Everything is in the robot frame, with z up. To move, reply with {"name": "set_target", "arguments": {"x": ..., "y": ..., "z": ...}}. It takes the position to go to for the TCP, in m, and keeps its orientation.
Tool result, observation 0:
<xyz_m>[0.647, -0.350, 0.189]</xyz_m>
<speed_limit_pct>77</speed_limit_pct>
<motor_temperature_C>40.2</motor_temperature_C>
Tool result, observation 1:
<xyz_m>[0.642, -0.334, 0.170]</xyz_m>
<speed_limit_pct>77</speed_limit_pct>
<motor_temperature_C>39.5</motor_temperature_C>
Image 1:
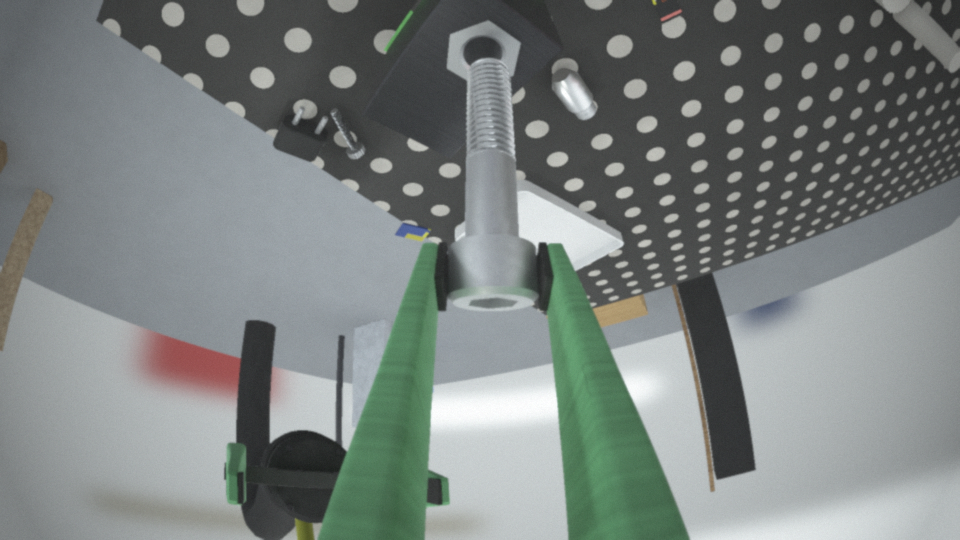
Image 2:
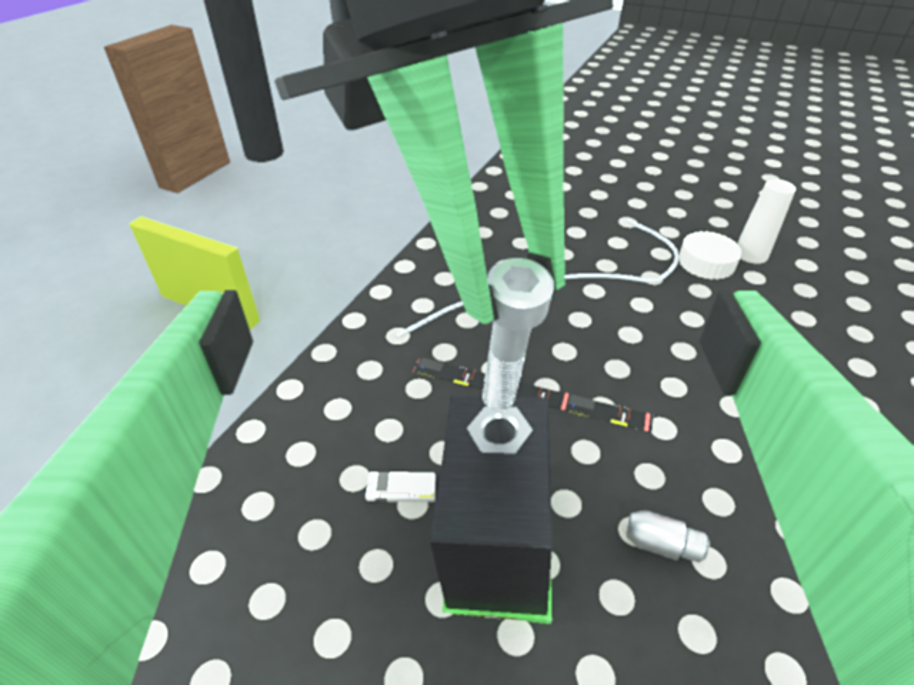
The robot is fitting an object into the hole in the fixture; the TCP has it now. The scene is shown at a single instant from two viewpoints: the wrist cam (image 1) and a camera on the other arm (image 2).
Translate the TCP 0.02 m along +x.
{"name": "set_target", "arguments": {"x": 0.662, "y": -0.334, "z": 0.170}}

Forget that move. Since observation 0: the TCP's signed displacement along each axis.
[-0.005, 0.016, -0.019]
